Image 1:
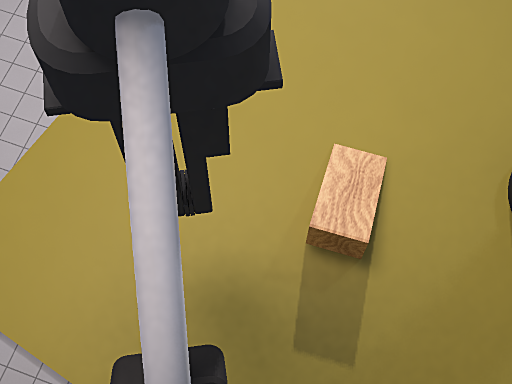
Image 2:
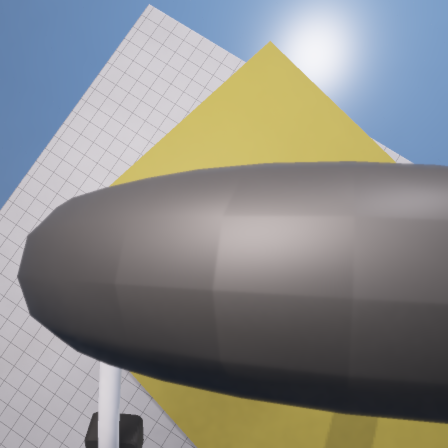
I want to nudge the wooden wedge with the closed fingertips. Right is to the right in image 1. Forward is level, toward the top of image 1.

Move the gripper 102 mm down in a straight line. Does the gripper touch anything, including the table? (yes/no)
yes
